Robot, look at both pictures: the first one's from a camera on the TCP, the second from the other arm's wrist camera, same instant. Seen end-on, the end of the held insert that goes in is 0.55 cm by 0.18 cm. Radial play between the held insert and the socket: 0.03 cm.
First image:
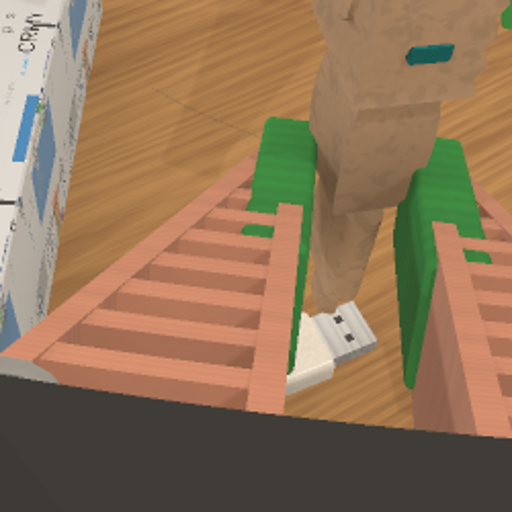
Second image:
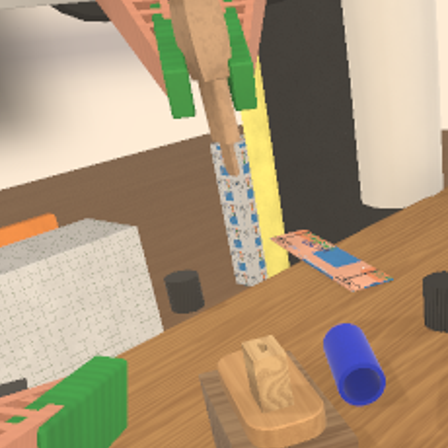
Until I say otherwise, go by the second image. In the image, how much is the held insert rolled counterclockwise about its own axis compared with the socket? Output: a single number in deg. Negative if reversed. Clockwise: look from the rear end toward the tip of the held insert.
+12
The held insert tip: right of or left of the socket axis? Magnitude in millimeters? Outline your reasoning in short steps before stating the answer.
Tip at (234, 175), socket at (262, 347)
Gap along the axis ≈ 49.5 mm
Pushed straight in, it lands at (265, 350)
Its miss has a component of 2.2 px right
Scale that way ≈ 3.5 px/mm
Offset = 2.2 / 3.5 = 0.6 mm
So: 0.6 mm right
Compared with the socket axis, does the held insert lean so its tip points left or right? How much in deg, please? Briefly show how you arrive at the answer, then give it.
Tip at (234, 175)
30 mm back along its center line: (203, 42)
If it were straight, that would be at (210, 41)
The difference has a component of 7.9 px left
At about 4.44 px/mm, that's 7.9 / 4.44 = 1.8 mm
Its rear end leans asin(1.8 / 30) = 3° that way, so its tip points right
So: 3° right
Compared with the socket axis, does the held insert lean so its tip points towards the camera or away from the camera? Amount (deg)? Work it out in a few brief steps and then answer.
If it were straight, the held insert would be seen about 78° from end-on
It's seen about 78° from end-on
Its rear end leans 78 - 78 = 0°
So: 0°
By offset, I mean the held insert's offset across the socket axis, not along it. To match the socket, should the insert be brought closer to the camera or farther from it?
Farther
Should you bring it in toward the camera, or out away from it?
Out away from it
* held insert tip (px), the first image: (320, 300)
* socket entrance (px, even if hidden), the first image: (292, 480)
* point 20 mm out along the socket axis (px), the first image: (302, 426)
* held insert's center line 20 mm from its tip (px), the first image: (349, 197)
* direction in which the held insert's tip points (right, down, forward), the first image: [-0.16, 0.66, 0.74]
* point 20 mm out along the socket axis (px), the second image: (251, 282)
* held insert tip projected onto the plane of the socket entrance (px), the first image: (290, 467)
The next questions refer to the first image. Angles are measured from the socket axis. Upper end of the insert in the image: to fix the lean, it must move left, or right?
left
